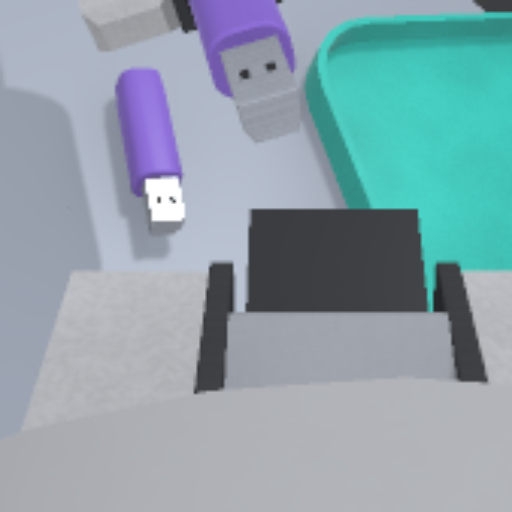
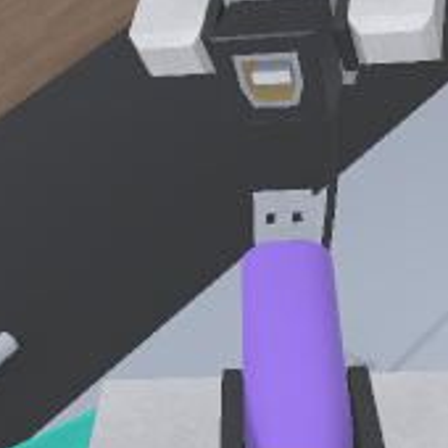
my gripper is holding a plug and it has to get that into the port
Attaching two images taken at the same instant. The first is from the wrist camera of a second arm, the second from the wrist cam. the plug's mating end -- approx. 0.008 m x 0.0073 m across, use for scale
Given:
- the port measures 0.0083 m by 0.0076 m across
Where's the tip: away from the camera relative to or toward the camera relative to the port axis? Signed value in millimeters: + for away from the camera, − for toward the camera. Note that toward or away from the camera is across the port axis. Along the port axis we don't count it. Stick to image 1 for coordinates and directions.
+6
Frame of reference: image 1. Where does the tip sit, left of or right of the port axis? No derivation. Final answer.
left
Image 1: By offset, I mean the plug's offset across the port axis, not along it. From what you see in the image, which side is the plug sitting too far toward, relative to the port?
The left
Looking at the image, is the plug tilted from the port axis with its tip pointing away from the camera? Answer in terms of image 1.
no
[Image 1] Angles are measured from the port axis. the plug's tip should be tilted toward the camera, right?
no
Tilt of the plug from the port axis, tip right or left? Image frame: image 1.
right
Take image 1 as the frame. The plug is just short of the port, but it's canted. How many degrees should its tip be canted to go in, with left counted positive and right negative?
+14°
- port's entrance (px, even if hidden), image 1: [331, 254]
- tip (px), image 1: [272, 118]
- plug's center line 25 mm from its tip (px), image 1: [233, 10]
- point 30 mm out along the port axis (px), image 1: [325, 60]
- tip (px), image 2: [283, 208]
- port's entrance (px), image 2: [270, 80]
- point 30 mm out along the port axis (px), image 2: [220, 196]
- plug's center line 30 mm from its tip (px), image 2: [294, 385]
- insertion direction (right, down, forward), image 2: [0.25, -0.61, 0.75]
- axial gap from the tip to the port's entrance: 25 mm
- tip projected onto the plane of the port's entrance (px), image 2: [317, 109]
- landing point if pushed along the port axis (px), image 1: [269, 286]
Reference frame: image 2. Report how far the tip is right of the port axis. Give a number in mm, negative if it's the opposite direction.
+9
